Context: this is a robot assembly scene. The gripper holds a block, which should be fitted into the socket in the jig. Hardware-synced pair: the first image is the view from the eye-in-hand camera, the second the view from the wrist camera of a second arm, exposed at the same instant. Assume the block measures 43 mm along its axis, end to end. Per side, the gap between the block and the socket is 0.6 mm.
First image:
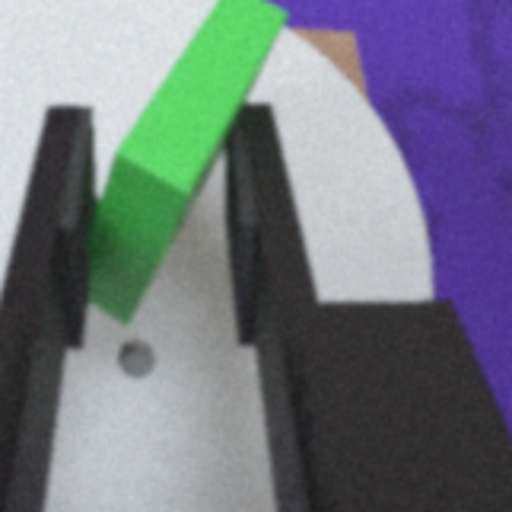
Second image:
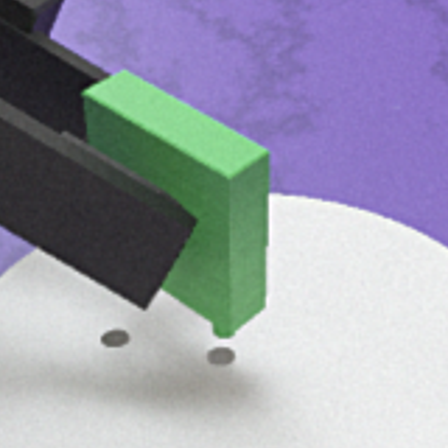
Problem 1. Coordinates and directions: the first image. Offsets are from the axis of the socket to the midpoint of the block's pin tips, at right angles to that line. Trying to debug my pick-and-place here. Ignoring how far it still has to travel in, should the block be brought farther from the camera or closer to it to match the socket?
Closer
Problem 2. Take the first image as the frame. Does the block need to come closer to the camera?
Yes.
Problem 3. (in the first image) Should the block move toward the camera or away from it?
toward
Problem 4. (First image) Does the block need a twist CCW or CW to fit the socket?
It needs a 28° twist CCW.
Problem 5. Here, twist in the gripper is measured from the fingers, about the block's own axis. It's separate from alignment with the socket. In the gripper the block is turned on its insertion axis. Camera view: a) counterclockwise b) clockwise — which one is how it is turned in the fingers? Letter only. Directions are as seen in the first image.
b
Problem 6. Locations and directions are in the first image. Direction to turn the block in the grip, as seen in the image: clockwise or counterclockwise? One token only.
counterclockwise
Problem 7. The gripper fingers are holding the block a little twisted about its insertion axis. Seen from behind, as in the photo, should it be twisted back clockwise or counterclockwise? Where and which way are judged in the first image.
Counterclockwise
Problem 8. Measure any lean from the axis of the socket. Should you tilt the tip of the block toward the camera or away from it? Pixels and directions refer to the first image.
away
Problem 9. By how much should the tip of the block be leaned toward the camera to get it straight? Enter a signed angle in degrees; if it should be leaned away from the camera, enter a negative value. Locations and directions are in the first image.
-3°
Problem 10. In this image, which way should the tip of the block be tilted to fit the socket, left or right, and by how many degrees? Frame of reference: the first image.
Right, 6 degrees
